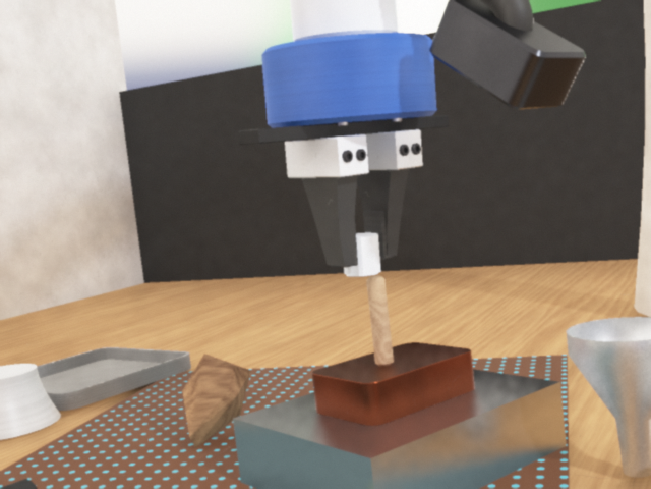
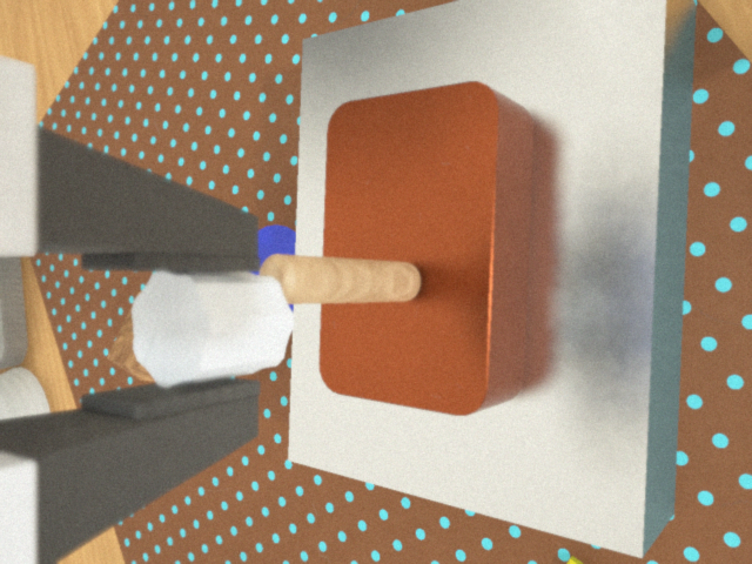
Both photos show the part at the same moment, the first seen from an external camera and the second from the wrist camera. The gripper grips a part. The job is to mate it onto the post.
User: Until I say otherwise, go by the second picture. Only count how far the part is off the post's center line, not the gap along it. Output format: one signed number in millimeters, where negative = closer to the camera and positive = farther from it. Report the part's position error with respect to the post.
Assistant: 1
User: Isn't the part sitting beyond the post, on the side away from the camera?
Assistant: Yes
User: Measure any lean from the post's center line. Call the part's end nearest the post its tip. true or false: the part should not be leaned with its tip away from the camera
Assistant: true
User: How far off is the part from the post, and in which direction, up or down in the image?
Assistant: 7 mm down
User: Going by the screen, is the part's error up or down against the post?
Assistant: The error is down on the screen.
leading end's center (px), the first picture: (362, 273)
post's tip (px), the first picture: (375, 276)
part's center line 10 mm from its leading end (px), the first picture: (360, 252)
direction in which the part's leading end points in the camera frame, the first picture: [0.08, 0.99, 0.13]
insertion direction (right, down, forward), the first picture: [0.11, 0.99, 0.08]
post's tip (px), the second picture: (270, 279)
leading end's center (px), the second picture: (255, 321)
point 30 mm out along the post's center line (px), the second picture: (109, 276)
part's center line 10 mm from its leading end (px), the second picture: (210, 325)
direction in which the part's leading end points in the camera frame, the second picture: [0.54, 0.00, 0.84]
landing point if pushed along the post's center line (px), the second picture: (266, 321)
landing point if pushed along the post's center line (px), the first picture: (363, 279)
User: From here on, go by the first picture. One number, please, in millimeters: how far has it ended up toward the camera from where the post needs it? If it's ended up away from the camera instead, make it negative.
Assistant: +4 mm
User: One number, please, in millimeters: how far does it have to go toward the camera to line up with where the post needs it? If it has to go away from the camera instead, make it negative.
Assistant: -4 mm
